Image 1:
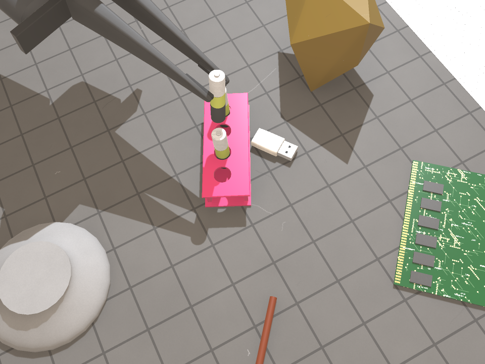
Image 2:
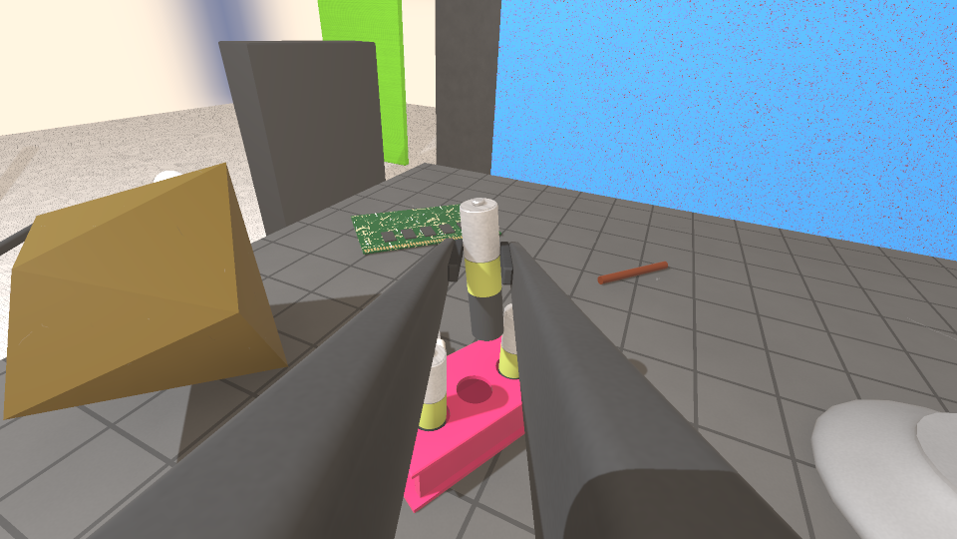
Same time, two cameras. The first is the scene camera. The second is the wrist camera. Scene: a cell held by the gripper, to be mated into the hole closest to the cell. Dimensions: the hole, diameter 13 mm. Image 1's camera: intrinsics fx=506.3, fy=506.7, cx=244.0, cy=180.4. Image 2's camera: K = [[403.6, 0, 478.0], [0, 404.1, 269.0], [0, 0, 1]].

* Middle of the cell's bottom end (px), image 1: (218, 117)
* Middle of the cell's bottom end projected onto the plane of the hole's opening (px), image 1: (221, 135)
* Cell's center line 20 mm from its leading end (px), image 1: (217, 99)

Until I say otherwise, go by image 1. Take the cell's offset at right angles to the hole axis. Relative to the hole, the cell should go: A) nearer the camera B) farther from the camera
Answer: B
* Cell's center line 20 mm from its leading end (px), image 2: (483, 279)
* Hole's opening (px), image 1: (222, 130)
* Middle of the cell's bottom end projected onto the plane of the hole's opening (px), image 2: (483, 385)
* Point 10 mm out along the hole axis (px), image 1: (221, 123)

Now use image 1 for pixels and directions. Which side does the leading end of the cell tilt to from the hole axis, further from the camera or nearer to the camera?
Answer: Nearer

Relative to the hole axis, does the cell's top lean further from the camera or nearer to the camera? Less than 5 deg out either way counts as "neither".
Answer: neither
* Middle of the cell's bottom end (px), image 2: (487, 331)
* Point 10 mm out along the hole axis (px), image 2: (475, 368)

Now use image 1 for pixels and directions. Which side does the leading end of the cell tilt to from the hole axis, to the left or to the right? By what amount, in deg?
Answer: 5.8 deg left

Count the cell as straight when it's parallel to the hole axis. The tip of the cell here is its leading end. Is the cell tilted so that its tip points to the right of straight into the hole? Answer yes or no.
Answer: no
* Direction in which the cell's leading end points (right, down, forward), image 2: [0.07, 0.87, 0.49]
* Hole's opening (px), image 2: (474, 389)
